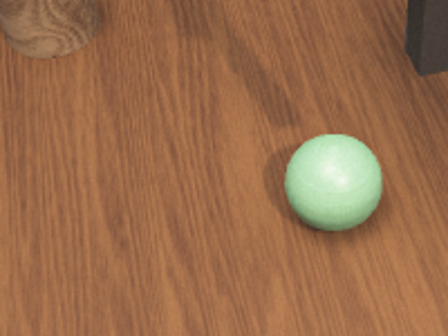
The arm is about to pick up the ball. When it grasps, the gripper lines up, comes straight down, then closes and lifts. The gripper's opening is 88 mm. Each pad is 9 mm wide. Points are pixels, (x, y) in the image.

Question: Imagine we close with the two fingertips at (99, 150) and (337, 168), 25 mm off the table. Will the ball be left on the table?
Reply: Yes.
